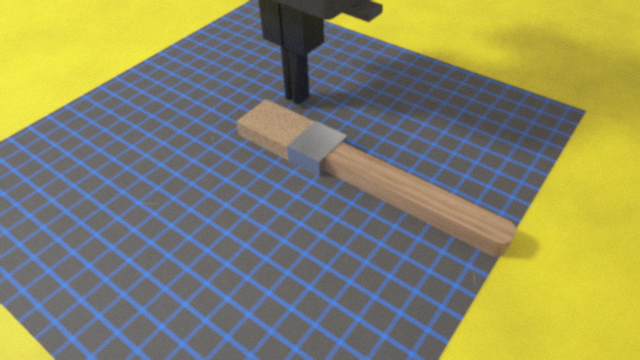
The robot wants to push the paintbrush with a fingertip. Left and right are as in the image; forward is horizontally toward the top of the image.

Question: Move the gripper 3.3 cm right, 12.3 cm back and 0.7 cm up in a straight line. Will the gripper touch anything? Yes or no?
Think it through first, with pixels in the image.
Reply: Path of the gripper's tip: (297, 96) to (349, 217)
Height above the table: 0.4 cm to 1.1 cm
After 2.5 cm, a finger hits the paintbrush at (302, 115).
Answer: Yes
